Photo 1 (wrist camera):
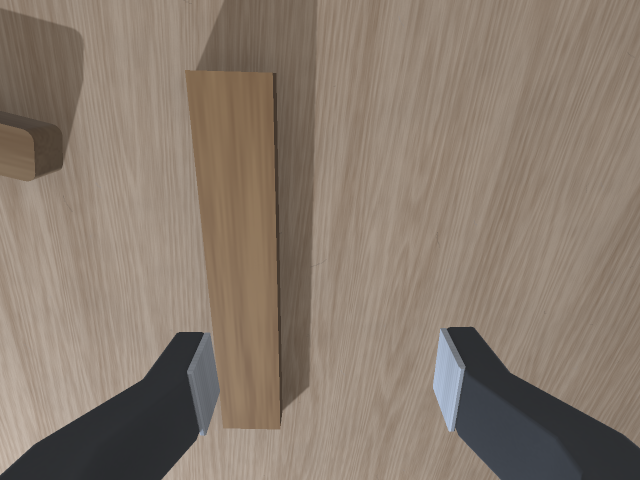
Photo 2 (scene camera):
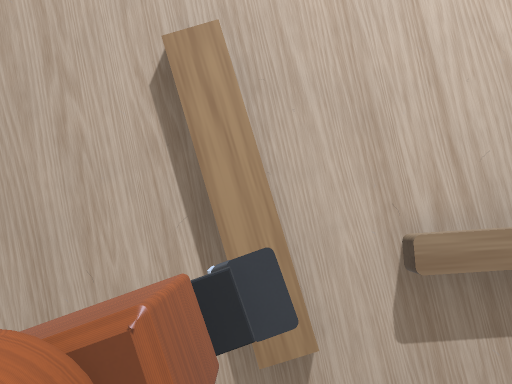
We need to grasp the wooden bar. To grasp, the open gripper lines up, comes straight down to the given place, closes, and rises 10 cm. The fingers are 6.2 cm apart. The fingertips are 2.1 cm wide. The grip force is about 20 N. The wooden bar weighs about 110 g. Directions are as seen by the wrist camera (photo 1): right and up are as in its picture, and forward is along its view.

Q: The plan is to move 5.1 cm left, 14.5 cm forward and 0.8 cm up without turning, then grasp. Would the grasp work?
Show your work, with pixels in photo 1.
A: Open fingertips: [199, 279] and [291, 278]
Their height above the table: 0.4 cm
Way in: clear.
The fingers overlap it by 1.3 cm from their tips.
Width at the pads: 4.4 cm
Once gripped, the pads press on it head-on.
Weight: about 110 g
Center of mass: [245, 280], 0.1 cm horizontally from the middle of where it's gripped
The pads can hold that.
Answer: Yes.
